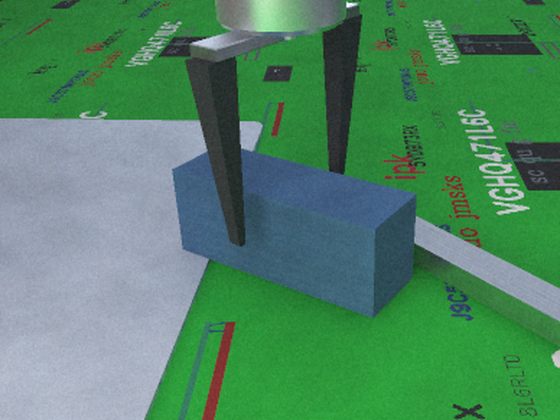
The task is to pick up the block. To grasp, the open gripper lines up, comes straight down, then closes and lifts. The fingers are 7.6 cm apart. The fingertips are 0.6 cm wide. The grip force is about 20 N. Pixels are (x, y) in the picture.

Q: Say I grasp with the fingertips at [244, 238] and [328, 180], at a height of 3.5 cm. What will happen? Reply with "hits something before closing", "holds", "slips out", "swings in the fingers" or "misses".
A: holds
